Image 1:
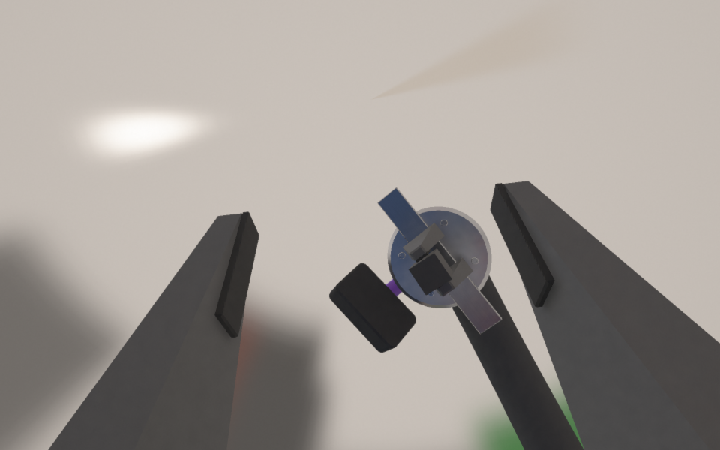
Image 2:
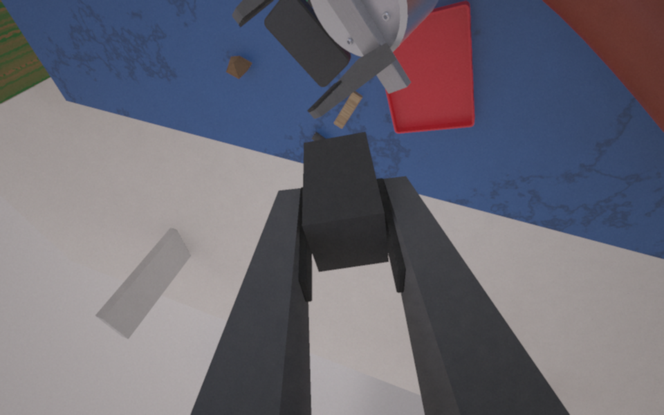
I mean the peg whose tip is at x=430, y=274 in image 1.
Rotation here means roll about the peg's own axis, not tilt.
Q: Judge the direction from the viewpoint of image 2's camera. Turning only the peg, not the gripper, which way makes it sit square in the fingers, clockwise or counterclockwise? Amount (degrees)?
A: Clockwise, 4°
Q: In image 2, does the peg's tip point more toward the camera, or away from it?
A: Away
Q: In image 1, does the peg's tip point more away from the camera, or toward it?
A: Toward
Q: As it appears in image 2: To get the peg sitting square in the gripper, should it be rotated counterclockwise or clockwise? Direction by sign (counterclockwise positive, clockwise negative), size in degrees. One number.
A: -4
